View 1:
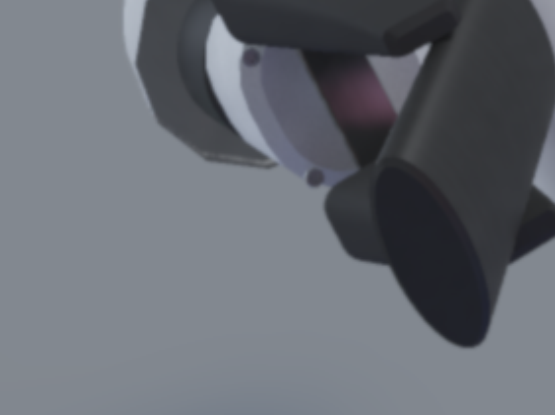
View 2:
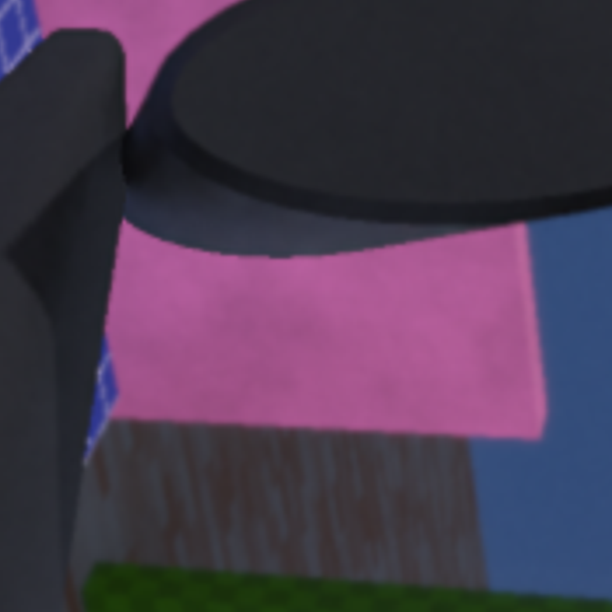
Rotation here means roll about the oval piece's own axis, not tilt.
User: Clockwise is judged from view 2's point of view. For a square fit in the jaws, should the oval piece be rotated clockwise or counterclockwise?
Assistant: Clockwise
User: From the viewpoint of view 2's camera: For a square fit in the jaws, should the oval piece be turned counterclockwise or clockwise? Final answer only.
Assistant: Clockwise
